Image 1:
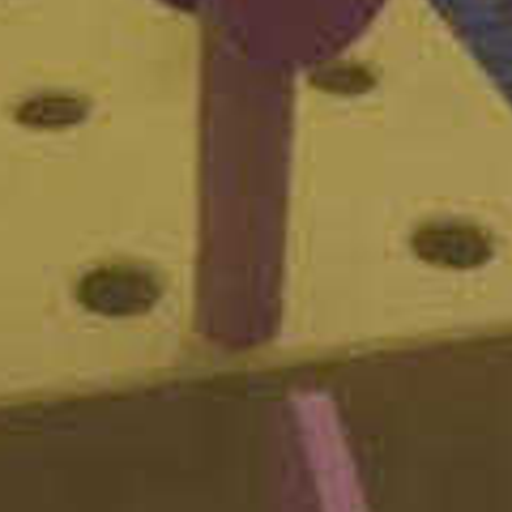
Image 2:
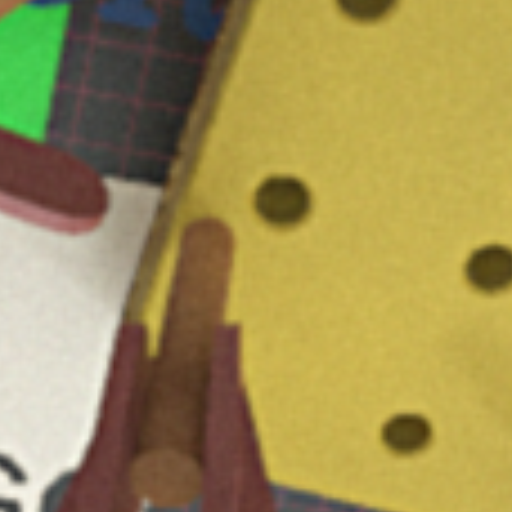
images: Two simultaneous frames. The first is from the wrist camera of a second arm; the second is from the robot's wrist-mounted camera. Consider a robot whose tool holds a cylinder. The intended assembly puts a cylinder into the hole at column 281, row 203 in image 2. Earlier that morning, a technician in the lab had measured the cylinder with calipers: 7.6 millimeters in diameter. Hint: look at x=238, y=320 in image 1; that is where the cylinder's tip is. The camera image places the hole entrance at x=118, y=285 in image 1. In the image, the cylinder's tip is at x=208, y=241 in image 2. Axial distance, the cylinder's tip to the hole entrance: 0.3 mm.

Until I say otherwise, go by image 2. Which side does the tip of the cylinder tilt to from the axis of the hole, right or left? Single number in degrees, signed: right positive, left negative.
2
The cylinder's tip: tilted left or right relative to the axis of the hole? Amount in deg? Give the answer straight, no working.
2 deg right
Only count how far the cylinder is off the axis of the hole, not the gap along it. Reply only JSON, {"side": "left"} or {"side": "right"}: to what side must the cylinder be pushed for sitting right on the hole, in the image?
{"side": "right"}
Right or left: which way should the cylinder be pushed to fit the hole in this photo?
It should be pushed to the right.
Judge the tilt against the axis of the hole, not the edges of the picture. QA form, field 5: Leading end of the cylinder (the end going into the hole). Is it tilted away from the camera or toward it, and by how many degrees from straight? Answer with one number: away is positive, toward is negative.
2°
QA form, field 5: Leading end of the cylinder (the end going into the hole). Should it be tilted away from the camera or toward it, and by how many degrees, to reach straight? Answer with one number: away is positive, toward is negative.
-2°
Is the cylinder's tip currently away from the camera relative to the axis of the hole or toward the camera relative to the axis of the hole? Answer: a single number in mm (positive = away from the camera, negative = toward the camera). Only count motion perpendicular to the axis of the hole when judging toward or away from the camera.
6.3
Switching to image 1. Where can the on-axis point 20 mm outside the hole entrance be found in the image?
x=117, y=87
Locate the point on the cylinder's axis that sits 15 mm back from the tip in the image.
x=243, y=176
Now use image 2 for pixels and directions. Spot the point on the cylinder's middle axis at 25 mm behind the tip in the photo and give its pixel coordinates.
x=191, y=336
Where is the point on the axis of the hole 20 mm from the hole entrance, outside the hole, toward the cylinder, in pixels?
x=282, y=278
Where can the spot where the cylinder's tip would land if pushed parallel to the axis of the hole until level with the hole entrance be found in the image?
x=208, y=240
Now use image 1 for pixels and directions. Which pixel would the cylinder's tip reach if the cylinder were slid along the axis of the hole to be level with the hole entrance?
x=238, y=322
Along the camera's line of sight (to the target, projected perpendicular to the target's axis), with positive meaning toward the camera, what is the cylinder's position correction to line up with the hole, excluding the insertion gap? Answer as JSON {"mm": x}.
{"mm": -5.0}
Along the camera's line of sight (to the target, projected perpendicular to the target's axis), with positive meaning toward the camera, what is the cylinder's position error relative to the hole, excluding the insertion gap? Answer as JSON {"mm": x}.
{"mm": 5.0}
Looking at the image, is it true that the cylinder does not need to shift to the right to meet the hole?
Yes
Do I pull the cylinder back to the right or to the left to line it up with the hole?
left
